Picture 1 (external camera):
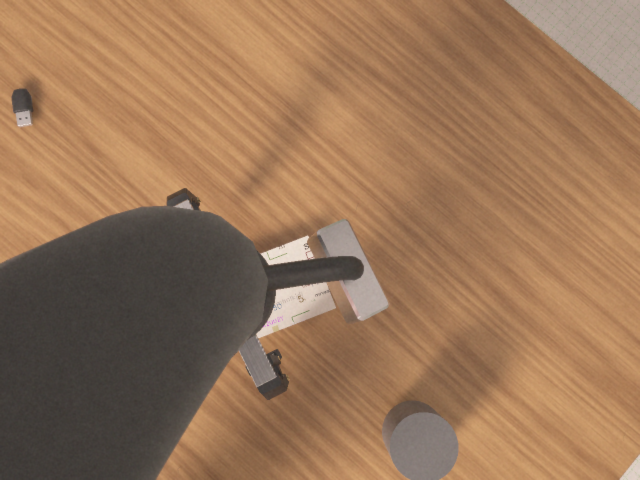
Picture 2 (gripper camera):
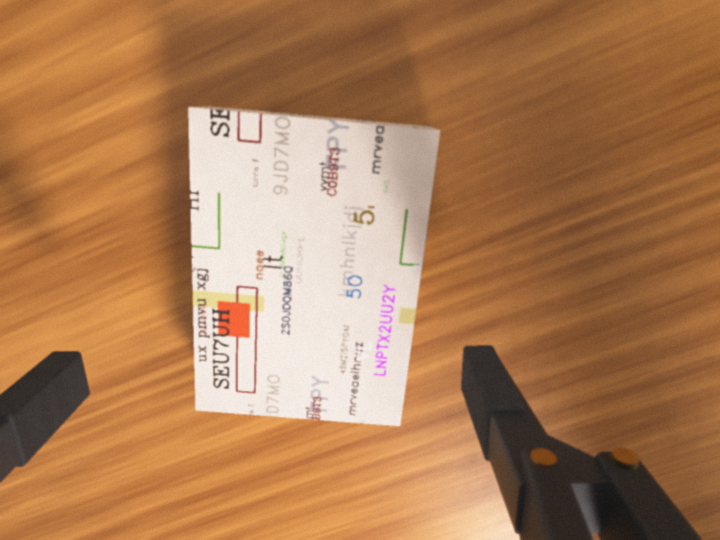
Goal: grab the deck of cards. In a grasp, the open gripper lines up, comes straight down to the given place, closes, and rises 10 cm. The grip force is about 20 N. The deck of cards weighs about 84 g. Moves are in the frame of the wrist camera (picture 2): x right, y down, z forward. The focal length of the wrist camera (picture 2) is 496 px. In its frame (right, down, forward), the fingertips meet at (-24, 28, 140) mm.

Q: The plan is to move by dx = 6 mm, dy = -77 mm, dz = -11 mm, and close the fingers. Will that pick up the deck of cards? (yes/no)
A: no

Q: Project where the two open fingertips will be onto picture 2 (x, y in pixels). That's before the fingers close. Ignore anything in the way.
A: (86, 86) and (493, 78)

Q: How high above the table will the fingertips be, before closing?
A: 12 mm
